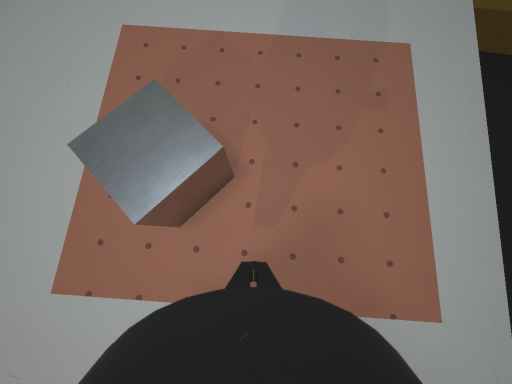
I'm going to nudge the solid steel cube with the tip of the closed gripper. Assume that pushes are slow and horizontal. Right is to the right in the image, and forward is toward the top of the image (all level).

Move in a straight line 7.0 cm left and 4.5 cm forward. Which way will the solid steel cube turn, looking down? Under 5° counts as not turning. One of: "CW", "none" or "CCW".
CW

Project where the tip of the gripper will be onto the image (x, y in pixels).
(160, 201)

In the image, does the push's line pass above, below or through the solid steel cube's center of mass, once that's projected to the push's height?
Below it
